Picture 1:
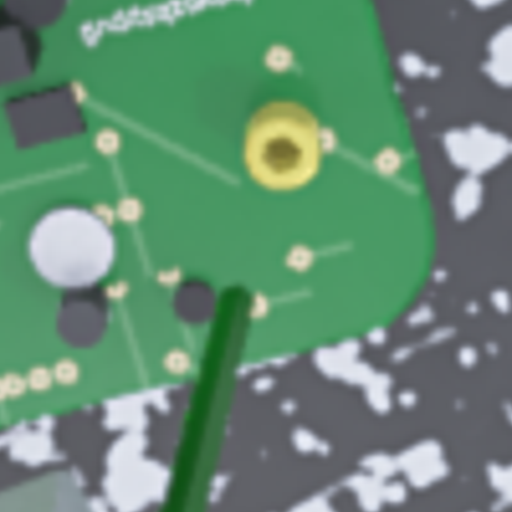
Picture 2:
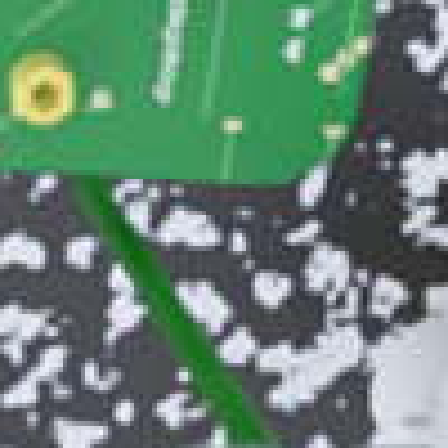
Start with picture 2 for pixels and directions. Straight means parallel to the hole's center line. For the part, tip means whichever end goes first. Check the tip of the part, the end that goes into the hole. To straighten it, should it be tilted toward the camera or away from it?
Away from it

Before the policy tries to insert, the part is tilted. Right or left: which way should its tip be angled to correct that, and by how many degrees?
Right, 6 degrees

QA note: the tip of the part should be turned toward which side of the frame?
Right

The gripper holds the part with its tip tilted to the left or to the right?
The tip is tilted to the left.

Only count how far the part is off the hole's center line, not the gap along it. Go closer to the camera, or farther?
Farther.

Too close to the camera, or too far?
Too close.

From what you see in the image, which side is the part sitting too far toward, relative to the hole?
The right

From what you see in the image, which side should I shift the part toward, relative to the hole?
The left
